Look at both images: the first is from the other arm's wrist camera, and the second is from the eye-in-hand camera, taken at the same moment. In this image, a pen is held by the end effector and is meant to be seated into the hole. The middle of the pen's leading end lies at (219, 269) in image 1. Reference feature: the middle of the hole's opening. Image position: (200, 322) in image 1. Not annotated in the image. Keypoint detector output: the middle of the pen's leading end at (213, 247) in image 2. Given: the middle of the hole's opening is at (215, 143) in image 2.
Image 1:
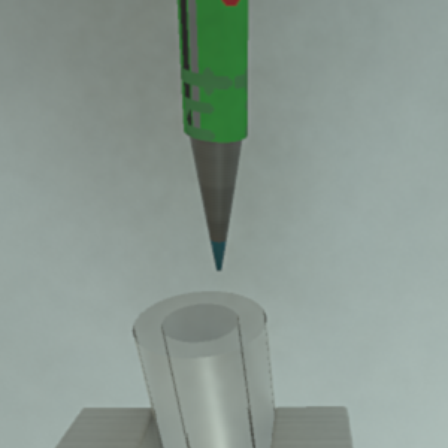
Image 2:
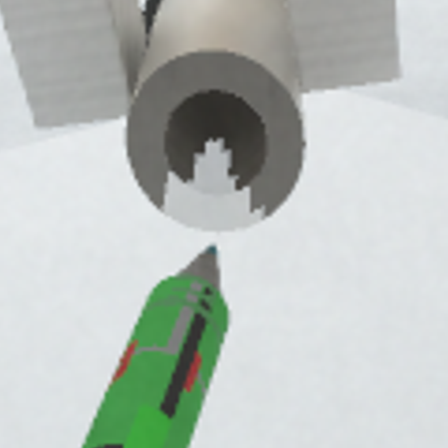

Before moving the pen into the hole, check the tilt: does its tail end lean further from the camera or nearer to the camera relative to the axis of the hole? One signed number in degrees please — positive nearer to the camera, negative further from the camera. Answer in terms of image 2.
-3

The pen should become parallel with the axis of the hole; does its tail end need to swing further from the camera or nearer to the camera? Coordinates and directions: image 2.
nearer

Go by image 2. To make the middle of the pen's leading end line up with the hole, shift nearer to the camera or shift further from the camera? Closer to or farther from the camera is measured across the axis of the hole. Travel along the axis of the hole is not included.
nearer

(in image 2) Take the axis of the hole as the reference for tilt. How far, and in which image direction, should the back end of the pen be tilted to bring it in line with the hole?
6° to the right

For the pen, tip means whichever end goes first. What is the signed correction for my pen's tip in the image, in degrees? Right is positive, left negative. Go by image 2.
-6°
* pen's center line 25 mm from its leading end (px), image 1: (214, 45)
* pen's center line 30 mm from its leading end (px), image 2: (161, 381)
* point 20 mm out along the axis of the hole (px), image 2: (209, 208)
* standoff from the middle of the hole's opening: 3 mm
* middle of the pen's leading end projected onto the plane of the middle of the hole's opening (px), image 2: (214, 238)
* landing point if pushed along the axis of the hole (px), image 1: (221, 289)

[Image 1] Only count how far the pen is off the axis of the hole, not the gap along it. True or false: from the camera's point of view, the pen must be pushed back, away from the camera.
False

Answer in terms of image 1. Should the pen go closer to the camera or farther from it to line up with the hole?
Closer

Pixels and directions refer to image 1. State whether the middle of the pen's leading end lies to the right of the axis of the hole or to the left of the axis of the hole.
right

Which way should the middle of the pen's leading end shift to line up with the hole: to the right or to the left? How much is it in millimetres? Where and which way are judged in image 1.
left, 3 mm
